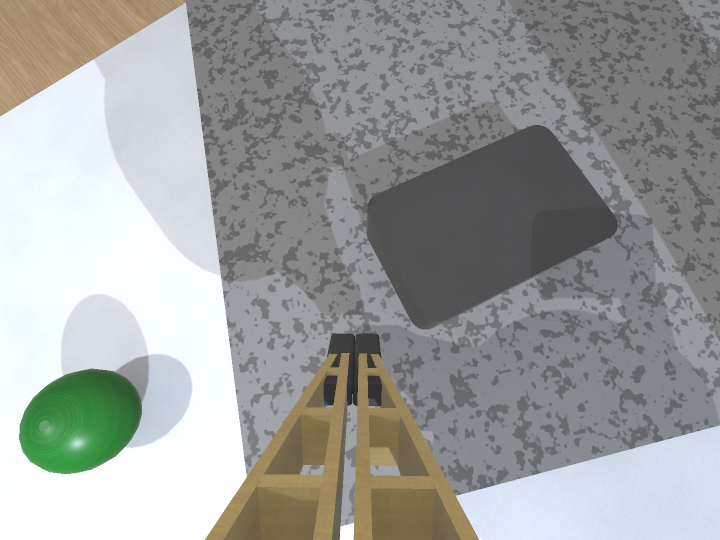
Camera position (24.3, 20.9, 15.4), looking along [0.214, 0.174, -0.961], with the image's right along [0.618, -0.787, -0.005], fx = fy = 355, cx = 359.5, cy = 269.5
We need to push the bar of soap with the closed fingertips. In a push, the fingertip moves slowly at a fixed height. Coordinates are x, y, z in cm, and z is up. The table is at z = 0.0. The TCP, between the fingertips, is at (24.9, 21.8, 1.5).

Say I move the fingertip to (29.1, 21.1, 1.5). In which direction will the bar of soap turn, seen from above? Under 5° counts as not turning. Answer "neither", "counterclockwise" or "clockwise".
neither
